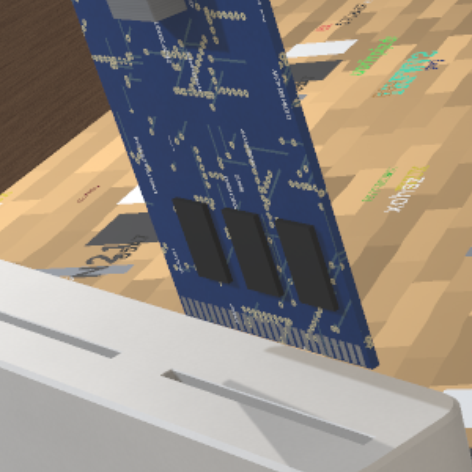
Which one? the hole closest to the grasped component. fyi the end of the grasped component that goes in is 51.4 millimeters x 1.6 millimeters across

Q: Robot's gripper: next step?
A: Tilt the grasped component's top 3° to the right, pivoting on its leading end. Roll it 3° anticlockwise, as seen from its top. Move the grasped component 5.1 mm to the left and 2.8 mm nearer to the camera. Then push it straight in.

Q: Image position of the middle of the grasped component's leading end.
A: (277, 339)

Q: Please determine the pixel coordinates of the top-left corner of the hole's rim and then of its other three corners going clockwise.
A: (161, 374), (172, 369), (374, 437), (363, 444)

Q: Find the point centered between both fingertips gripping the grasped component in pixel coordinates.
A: (170, 5)

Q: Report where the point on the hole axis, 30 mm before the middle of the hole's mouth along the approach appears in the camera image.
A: (215, 237)

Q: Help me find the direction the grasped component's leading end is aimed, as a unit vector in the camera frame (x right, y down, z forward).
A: [0.19, 0.86, 0.48]

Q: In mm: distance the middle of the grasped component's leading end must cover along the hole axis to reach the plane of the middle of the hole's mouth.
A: 9.4 mm

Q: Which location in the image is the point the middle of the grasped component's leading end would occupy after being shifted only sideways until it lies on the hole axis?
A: (247, 353)

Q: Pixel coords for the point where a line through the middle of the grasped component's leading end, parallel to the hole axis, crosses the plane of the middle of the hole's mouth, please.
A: (290, 389)

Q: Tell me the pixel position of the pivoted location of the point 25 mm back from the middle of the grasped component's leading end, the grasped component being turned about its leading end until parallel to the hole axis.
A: (239, 197)
